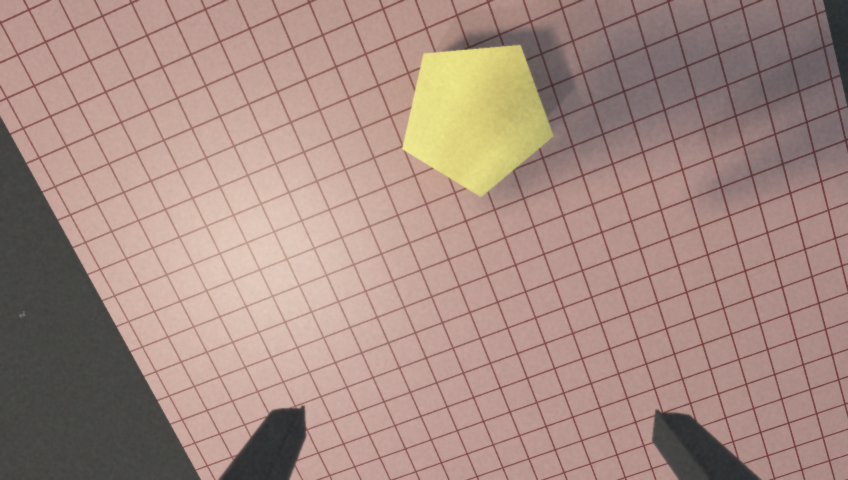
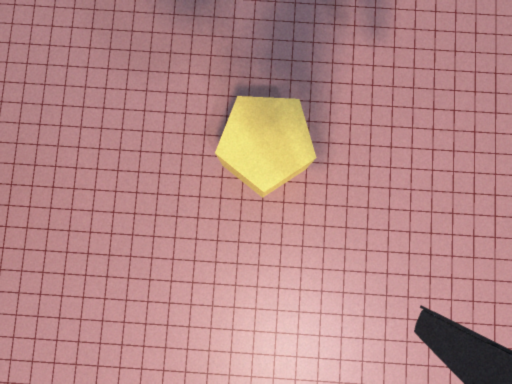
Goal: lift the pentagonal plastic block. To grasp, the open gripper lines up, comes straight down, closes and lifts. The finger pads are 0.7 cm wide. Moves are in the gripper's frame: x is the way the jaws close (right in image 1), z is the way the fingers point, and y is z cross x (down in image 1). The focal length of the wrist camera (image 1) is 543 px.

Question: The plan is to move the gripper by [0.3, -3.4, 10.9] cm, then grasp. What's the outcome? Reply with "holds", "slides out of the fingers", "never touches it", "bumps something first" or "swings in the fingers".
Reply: slides out of the fingers
